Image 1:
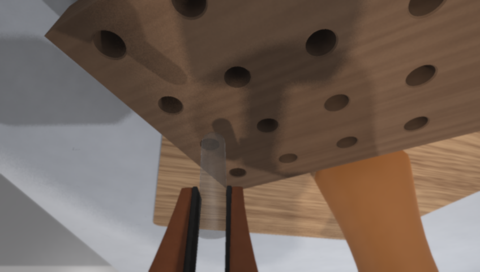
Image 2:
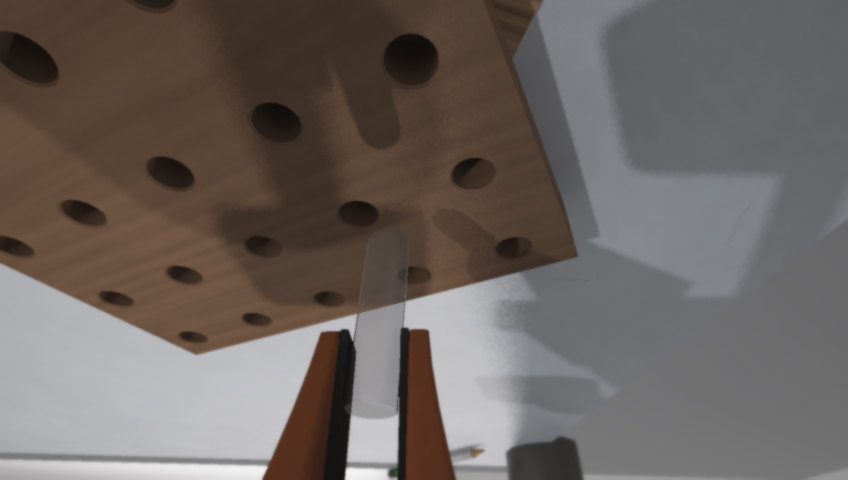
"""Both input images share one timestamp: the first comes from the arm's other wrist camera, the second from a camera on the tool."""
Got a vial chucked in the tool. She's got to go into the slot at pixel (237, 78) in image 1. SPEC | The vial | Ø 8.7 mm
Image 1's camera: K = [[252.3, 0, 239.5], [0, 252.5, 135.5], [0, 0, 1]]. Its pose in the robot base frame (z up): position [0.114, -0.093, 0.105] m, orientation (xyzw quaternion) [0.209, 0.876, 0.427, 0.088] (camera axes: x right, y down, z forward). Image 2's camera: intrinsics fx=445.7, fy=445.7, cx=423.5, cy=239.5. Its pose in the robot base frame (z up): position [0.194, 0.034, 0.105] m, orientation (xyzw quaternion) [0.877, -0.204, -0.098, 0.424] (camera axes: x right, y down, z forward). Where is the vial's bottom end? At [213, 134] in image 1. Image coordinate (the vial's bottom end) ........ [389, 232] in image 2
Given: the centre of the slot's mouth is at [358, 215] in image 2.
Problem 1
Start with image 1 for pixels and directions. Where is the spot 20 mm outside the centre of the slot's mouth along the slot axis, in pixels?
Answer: [238, 117]

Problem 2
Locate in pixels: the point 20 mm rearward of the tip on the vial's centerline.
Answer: [213, 181]

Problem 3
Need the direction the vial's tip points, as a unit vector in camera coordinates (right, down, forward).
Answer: [-0.06, -0.78, 0.62]

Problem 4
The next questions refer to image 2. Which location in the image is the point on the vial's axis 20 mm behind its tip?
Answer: [380, 315]

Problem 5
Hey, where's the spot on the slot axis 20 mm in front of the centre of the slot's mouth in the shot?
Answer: [351, 280]

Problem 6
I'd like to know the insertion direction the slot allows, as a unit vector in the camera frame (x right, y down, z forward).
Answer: [0.00, -0.78, 0.62]

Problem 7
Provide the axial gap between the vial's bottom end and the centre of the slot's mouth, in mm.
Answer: 17

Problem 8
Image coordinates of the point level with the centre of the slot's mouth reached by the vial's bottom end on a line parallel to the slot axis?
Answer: [393, 178]

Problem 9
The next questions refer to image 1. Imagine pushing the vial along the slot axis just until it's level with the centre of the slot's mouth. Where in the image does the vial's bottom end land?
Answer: [215, 103]

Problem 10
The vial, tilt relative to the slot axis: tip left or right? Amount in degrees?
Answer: 2° left

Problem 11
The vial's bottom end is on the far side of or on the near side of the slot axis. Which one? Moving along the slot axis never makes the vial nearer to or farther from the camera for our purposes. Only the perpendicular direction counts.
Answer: far side

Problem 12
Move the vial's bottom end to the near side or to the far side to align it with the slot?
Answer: near side

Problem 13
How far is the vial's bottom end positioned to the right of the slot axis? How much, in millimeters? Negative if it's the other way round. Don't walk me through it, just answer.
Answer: -9
